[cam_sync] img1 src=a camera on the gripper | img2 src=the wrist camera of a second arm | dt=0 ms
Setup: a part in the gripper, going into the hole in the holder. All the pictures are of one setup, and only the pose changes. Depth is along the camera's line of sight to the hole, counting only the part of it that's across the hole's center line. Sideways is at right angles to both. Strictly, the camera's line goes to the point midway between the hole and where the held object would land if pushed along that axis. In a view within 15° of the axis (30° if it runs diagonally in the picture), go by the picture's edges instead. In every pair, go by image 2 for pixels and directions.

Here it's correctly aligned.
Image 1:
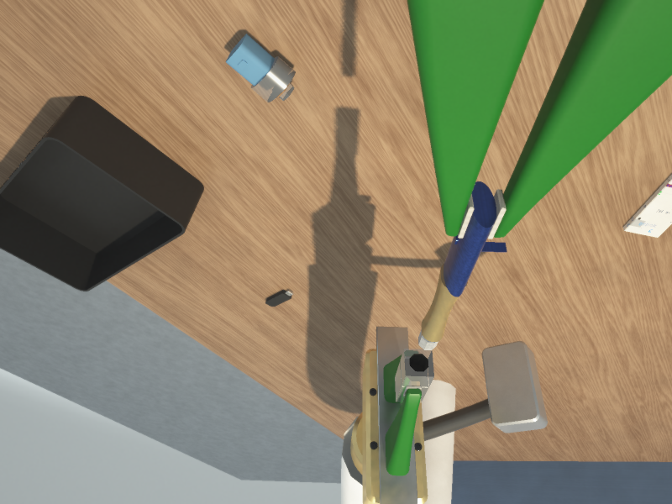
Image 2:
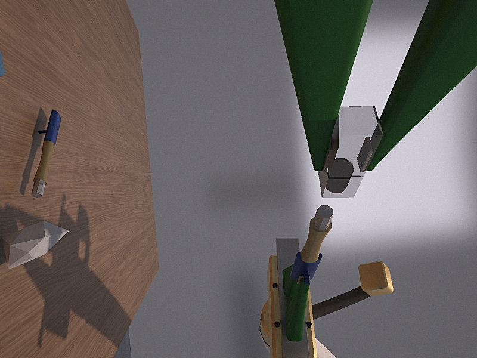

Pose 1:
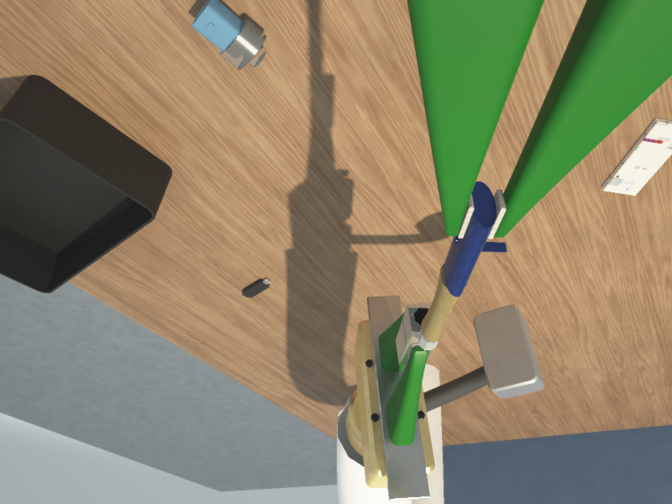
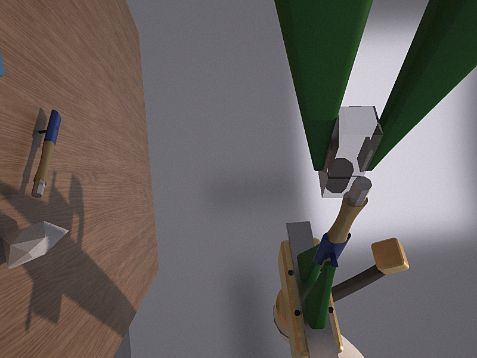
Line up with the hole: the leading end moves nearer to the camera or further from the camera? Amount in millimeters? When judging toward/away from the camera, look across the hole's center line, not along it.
6.6 mm nearer

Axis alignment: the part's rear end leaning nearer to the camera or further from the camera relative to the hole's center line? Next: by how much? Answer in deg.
1° further

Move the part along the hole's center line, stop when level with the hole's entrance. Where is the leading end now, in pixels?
[363, 183]

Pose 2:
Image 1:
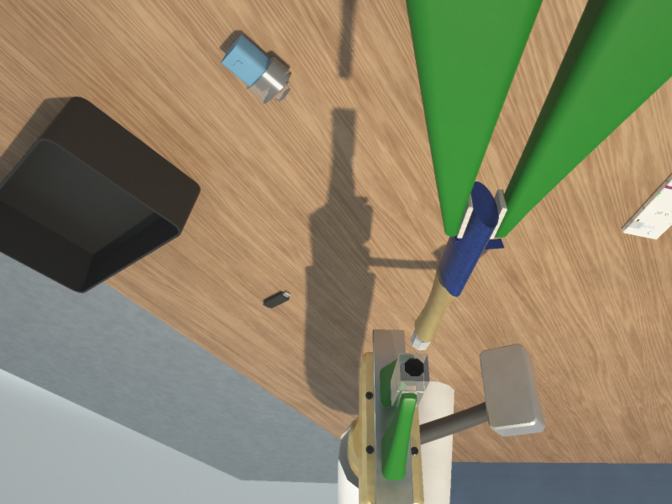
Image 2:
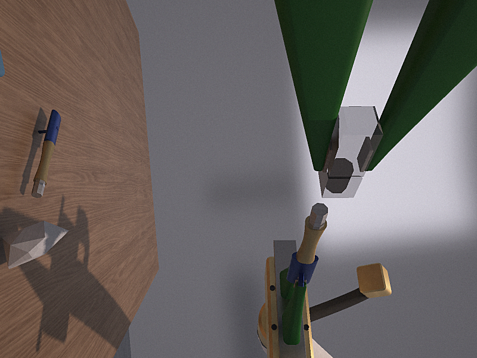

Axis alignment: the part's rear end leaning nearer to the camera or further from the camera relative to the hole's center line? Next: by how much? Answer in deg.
2° nearer

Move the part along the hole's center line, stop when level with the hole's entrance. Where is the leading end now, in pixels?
[329, 183]
